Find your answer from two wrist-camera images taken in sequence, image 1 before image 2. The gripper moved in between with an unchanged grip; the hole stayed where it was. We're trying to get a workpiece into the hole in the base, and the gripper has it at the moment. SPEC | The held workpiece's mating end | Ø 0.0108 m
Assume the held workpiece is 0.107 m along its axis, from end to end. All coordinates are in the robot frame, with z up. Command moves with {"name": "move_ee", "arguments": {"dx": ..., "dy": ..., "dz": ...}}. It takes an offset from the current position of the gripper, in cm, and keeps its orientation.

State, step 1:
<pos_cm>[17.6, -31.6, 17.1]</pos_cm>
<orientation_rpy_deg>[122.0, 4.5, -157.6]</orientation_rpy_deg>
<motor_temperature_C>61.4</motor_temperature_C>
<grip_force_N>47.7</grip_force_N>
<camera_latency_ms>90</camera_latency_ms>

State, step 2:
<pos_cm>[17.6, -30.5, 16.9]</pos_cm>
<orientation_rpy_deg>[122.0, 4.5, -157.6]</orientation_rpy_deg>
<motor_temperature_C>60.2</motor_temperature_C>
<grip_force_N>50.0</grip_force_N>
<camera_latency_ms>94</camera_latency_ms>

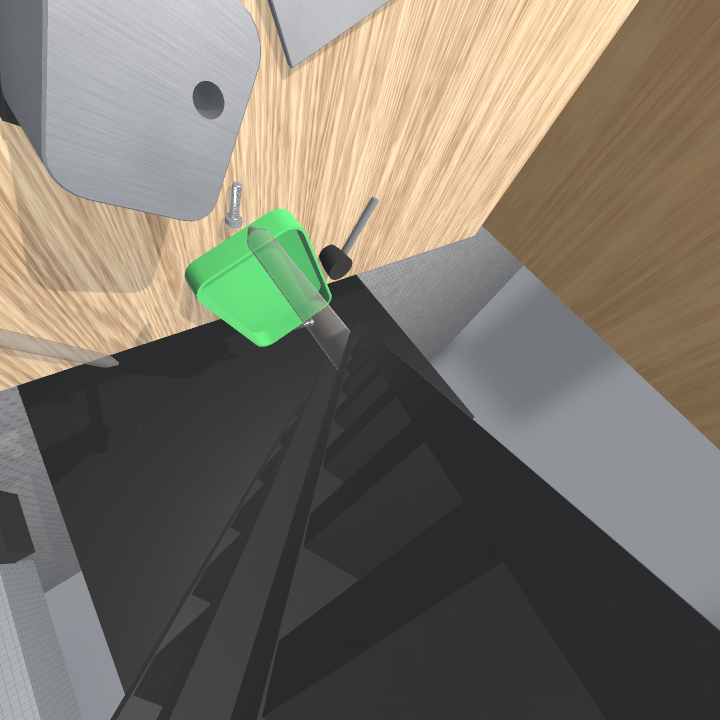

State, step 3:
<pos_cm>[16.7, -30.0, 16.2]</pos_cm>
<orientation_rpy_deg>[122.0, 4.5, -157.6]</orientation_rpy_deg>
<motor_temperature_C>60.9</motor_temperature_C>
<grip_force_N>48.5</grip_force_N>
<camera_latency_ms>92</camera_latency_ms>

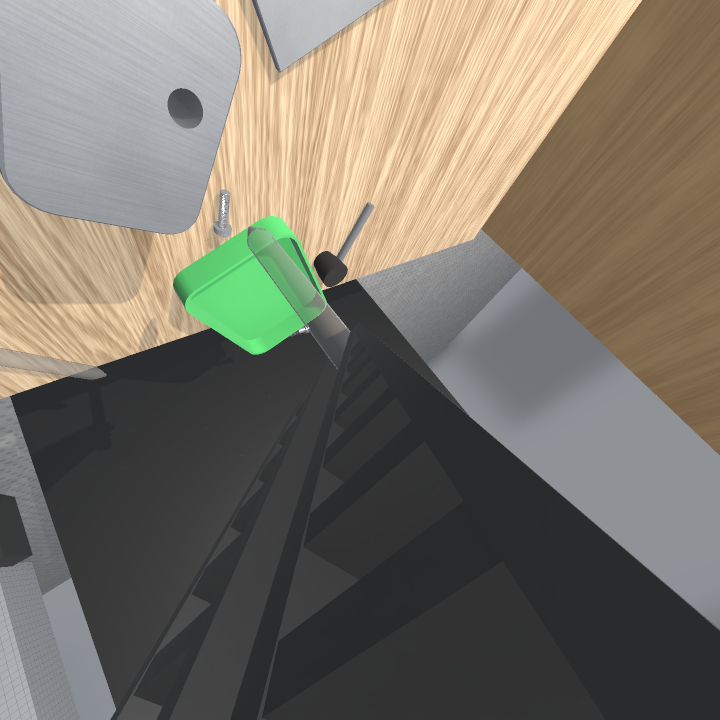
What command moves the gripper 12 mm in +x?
{"name": "move_ee", "arguments": {"dx": 1.2, "dy": 0.0, "dz": 0.0}}
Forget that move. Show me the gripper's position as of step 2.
[17.6, -30.5, 16.9]
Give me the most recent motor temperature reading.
60.9 C
